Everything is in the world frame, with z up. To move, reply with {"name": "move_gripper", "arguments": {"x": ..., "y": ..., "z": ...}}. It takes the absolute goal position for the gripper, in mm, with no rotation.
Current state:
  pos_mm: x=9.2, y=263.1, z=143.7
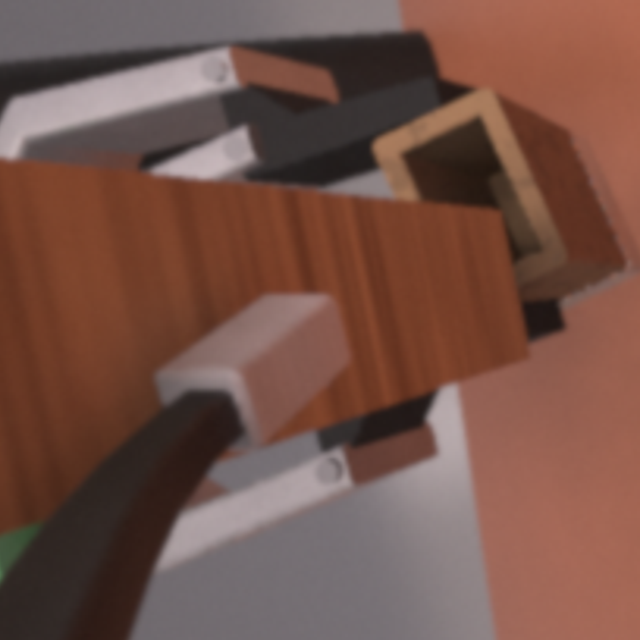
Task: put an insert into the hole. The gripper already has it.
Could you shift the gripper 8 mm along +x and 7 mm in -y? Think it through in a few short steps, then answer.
Now at x=9.2, y=263.1, z=143.7
Move by x=8.0, y=-7.0, z=0.0
x: 9.2 + 8.0 = 17.2
y: 263.1 - 7.0 = 256.1
z: 143.7 + 0.0 = 143.7
=> {"name": "move_gripper", "arguments": {"x": 17.2, "y": 256.1, "z": 143.7}}
